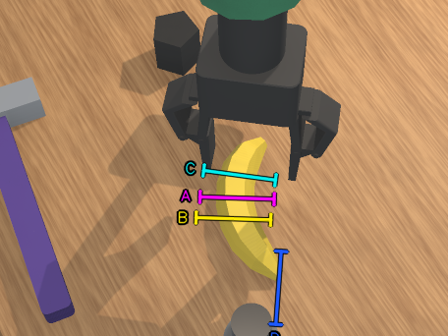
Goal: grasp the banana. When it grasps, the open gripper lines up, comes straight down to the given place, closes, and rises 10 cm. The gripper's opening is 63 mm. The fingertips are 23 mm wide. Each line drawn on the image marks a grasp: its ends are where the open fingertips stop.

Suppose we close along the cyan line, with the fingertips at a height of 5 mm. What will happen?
It's held firmly, and lifts cleanly.
